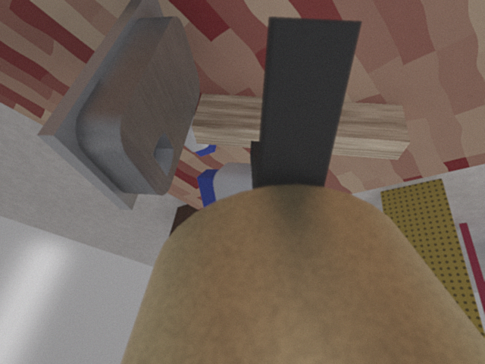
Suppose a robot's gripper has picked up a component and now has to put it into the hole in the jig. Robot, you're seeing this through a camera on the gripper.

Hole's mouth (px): (164, 153)
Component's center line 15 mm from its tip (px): (238, 189)
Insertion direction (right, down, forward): [-0.98, -0.06, 0.18]
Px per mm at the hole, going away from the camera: 1.1
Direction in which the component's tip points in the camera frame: [-0.91, -0.08, 0.41]
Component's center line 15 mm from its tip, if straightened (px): (241, 188)
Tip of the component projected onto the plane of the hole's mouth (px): (169, 183)
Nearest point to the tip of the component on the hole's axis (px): (204, 154)
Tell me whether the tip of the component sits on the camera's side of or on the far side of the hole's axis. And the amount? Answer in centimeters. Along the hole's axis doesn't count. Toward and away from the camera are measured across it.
Far side, 0.59 cm
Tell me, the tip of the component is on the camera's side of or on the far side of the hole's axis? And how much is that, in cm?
Far side, 0.59 cm
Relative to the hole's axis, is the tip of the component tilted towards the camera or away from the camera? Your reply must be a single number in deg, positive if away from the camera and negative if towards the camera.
14
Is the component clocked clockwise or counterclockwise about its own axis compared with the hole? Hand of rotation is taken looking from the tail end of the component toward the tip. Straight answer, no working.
Clockwise
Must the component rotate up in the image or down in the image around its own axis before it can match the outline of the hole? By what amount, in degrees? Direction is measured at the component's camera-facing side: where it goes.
Down, 30°
